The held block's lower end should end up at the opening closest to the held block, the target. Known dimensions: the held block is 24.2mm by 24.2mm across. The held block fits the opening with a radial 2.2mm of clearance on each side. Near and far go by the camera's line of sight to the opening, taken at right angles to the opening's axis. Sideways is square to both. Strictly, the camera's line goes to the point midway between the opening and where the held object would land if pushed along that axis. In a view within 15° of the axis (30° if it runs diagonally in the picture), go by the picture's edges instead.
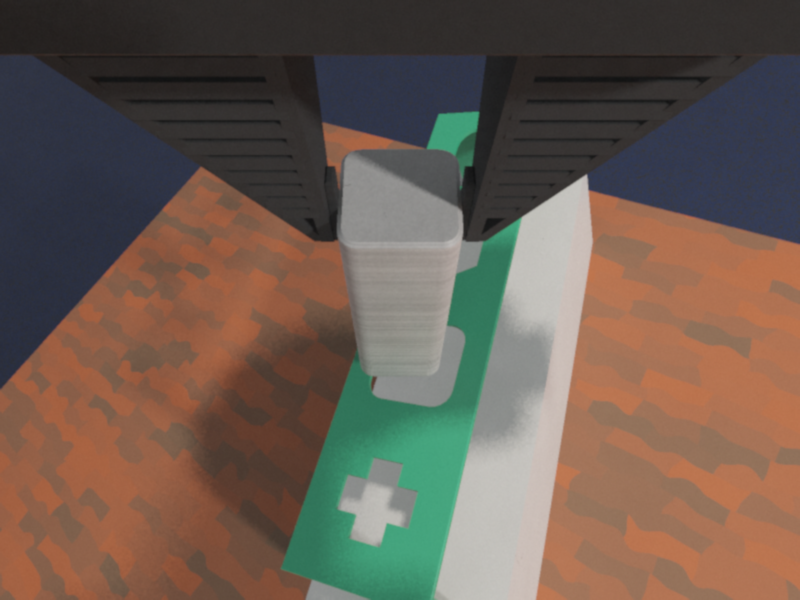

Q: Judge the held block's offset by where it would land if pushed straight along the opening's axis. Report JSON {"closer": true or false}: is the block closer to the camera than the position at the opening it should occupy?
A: {"closer": false}
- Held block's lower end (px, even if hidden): (400, 340)
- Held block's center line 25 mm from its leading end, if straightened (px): (371, 299)
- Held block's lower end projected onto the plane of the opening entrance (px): (408, 352)
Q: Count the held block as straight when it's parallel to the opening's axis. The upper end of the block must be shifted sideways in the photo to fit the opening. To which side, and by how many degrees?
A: Left, 13°
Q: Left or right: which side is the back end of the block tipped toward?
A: Right
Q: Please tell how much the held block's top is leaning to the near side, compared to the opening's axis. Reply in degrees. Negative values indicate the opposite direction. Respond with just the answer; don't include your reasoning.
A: 15
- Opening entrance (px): (416, 360)
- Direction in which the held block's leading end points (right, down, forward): [0.00, 0.45, 0.89]
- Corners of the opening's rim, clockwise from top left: (389, 317), (469, 326), (447, 409), (363, 395)
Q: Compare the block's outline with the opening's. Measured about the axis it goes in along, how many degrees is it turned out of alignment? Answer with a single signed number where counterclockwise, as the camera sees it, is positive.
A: +16 degrees
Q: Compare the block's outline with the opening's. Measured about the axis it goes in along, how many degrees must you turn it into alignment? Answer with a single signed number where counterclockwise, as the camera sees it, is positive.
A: -16 degrees
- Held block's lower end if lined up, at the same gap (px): (408, 348)
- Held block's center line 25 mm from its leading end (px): (400, 305)
